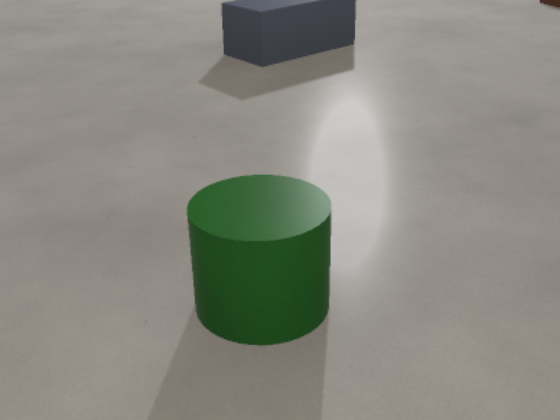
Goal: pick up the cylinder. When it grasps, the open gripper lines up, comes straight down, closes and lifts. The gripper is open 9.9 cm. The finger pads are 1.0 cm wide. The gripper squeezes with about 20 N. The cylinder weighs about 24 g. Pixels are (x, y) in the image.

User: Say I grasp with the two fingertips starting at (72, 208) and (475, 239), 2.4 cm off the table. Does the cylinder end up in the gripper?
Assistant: Yes
